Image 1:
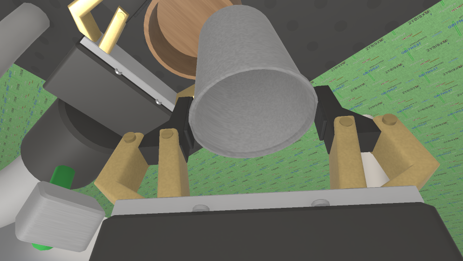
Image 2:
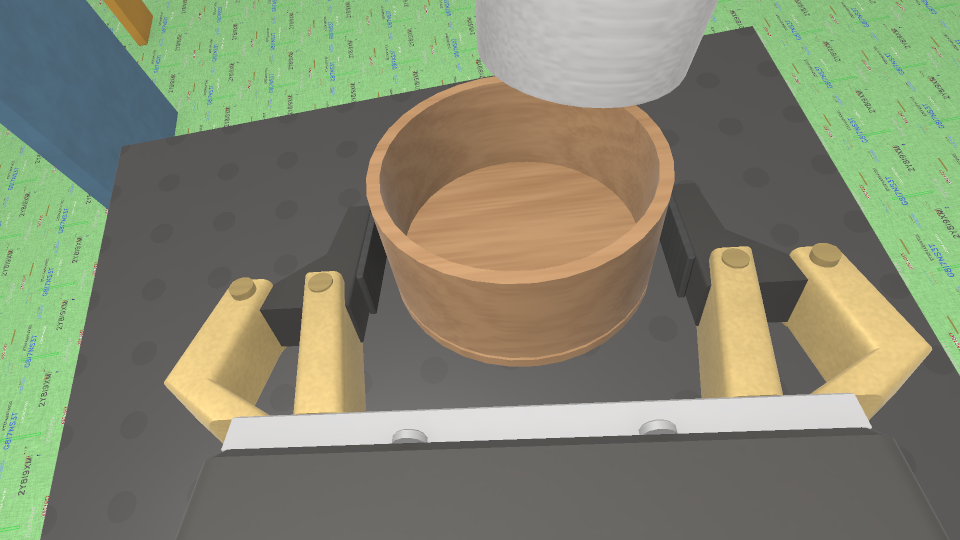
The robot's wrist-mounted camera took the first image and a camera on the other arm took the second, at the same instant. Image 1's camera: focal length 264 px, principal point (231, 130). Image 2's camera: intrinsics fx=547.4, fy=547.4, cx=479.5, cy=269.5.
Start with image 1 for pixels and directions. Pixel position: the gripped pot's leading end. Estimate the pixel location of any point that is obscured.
(236, 42)

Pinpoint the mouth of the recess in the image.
(194, 37)

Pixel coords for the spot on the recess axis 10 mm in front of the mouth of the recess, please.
(193, 45)

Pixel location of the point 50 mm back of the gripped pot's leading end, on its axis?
(249, 102)

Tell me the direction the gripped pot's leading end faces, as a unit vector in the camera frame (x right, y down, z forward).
[-0.11, -0.75, 0.65]

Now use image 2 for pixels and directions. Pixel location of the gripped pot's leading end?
(581, 48)

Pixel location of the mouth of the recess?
(516, 161)

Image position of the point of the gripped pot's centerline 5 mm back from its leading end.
(585, 24)

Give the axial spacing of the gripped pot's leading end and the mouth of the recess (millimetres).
11 mm

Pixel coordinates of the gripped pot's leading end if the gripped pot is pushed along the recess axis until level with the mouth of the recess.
(578, 93)

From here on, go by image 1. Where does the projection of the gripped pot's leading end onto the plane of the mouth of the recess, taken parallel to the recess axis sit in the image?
(236, 34)

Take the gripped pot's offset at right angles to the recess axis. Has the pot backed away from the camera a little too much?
No

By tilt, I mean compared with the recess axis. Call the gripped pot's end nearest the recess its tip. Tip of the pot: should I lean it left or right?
Right.

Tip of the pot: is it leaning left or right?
Left.

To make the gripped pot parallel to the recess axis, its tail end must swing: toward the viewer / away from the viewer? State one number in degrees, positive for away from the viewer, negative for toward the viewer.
-2.5

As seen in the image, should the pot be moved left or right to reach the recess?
Left

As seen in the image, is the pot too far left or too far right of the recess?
Too far right

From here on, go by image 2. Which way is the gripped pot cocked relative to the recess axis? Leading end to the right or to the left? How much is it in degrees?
left, 6.9°

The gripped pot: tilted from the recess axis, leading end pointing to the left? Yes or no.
yes

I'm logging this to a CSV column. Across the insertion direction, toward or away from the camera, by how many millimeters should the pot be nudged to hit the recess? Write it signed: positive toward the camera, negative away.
22

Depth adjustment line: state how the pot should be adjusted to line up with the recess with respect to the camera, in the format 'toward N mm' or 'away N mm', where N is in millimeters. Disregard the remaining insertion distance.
toward 22 mm
